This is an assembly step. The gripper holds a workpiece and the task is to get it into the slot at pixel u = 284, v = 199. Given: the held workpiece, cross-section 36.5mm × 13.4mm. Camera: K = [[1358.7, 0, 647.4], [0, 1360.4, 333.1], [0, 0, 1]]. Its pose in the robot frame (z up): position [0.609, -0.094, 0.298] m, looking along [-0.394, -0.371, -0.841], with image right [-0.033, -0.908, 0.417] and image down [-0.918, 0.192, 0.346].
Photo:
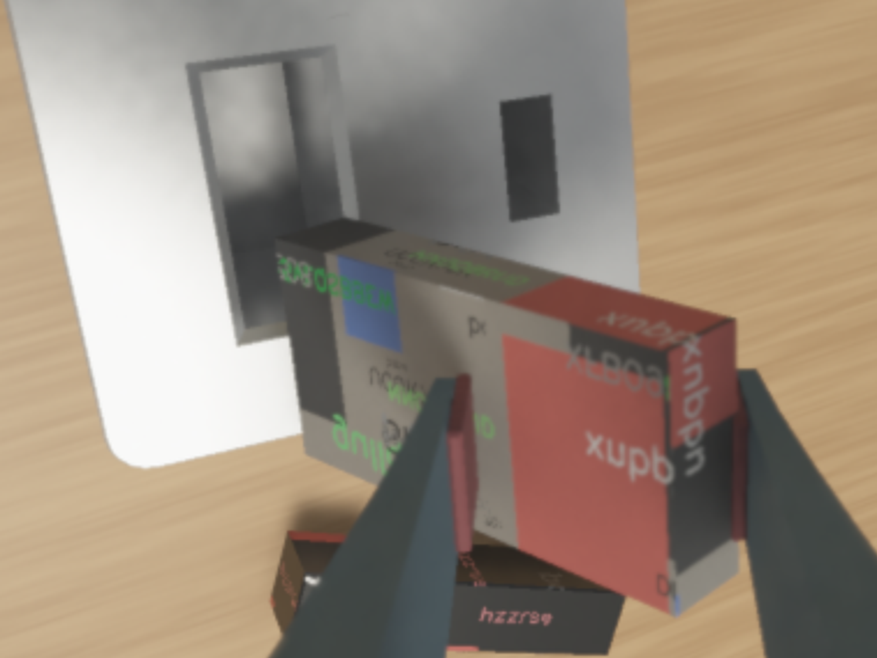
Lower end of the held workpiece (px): [324, 336]
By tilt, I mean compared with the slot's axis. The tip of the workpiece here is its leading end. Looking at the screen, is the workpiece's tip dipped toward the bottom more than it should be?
Yes
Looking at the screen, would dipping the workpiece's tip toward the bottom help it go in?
No
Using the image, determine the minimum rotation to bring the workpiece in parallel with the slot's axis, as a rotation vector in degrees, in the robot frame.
[-25, -1, 0]
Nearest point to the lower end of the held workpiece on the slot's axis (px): [288, 205]
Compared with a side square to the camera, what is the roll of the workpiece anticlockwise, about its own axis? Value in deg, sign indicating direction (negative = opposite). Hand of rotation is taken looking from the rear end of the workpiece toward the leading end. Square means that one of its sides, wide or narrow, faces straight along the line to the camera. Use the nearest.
33.5
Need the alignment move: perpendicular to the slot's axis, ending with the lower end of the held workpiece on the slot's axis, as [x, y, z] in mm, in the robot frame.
[22.3, 2.6, 0.0]
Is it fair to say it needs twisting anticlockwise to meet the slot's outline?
Yes
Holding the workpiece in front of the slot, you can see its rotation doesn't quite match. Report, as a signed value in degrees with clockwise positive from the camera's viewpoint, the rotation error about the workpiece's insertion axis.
+1.7 degrees
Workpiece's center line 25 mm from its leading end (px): [429, 373]
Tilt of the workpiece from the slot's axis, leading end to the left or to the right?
Left
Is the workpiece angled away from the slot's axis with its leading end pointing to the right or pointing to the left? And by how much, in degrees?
25.3° left
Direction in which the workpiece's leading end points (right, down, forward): [-0.77, -0.22, 0.61]
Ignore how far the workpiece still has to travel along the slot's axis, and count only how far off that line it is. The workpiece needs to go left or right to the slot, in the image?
Left
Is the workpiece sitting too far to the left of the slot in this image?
No
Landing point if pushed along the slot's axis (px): [320, 329]
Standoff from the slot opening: 3.4 mm
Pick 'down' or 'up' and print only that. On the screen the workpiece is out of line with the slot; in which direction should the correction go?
up
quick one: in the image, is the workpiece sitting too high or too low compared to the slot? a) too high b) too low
b
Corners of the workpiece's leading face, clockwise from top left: [274, 238], [345, 216], [369, 425], [304, 454]
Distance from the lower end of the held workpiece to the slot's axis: 22.5 mm
